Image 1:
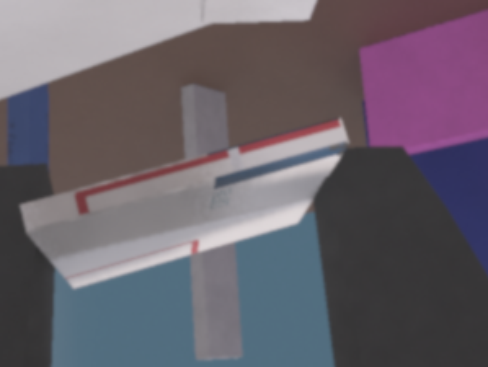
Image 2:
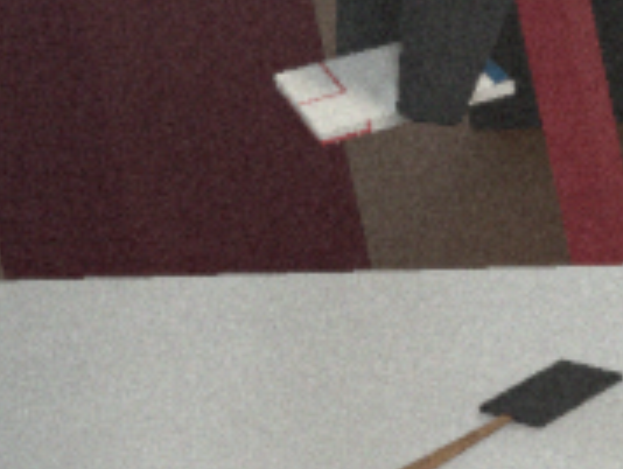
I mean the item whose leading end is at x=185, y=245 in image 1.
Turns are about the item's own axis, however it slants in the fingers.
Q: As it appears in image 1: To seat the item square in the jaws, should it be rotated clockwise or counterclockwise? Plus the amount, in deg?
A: Clockwise, 13.0 degrees
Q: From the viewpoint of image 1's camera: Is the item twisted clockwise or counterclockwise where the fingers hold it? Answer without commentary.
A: Counterclockwise
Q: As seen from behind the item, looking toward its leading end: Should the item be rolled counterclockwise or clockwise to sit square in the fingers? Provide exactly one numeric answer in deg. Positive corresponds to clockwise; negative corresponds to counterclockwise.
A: 13.0
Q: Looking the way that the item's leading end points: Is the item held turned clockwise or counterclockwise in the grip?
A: Counterclockwise
